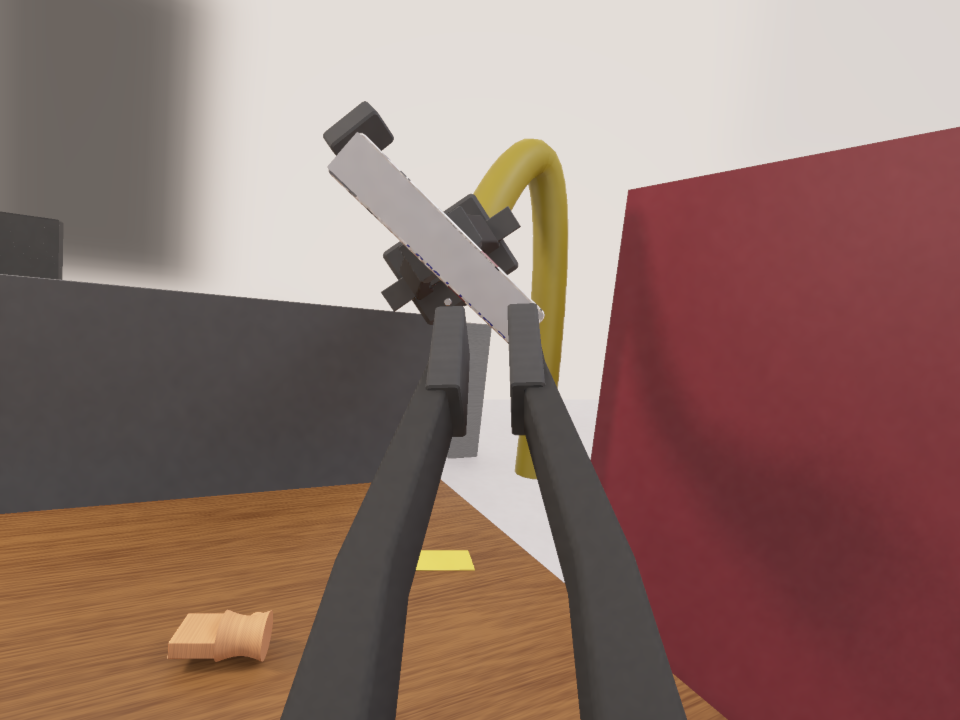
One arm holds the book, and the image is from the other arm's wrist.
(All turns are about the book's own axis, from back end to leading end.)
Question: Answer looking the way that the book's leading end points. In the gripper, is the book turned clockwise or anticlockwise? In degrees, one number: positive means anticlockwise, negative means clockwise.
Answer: -13

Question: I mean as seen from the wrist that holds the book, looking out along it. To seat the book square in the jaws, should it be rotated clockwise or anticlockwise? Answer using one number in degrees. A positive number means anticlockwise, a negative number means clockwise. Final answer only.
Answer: 13

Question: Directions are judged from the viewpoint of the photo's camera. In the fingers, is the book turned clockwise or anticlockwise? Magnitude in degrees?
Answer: 13° anticlockwise
